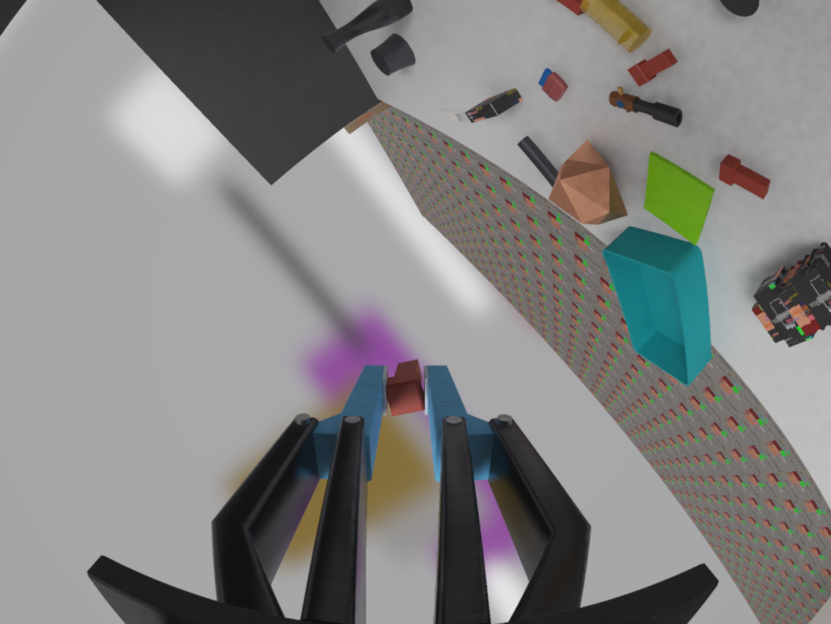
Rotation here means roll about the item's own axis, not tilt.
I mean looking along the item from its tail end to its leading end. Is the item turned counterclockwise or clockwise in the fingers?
counterclockwise
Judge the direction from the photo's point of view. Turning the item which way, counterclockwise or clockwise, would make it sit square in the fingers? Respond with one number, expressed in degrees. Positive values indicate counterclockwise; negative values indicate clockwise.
-14
